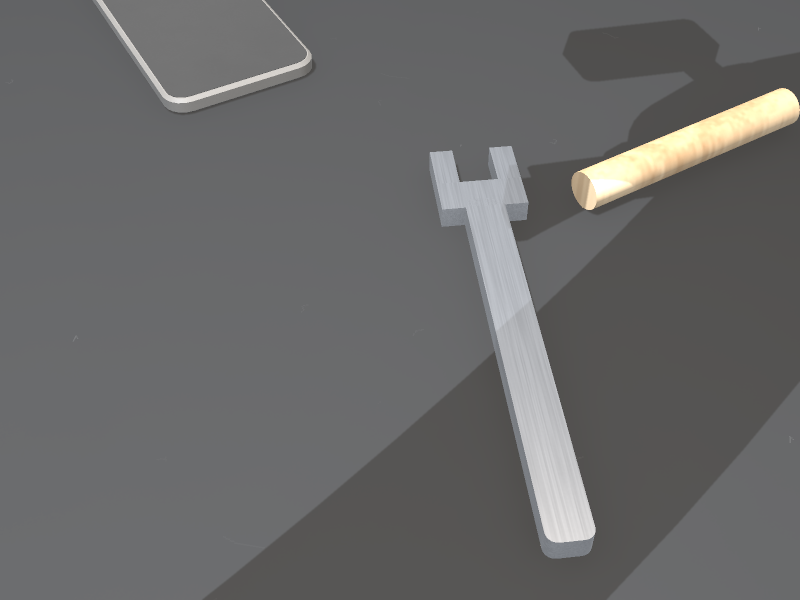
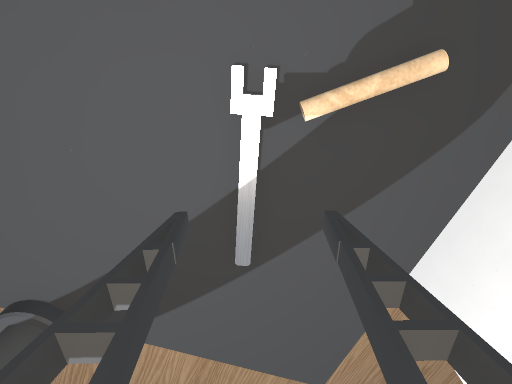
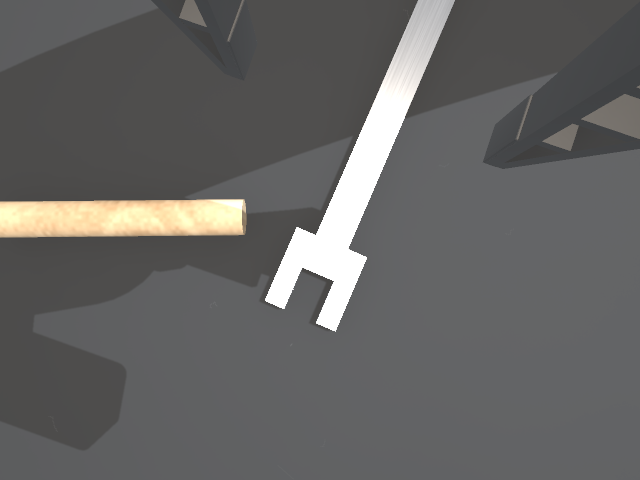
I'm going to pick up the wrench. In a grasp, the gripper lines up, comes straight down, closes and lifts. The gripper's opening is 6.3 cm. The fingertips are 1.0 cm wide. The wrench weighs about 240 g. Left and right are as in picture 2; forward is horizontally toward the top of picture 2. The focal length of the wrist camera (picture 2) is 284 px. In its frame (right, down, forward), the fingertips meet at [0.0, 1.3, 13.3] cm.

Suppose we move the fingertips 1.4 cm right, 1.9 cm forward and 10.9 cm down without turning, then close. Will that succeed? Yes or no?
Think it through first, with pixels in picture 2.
Open fingertips: [233, 130] and [313, 129]
Their height above the table: 1.8 cm
Way in: clear.
Between the pads: nothing. They close 0.9 cm short of it.
Answer: No
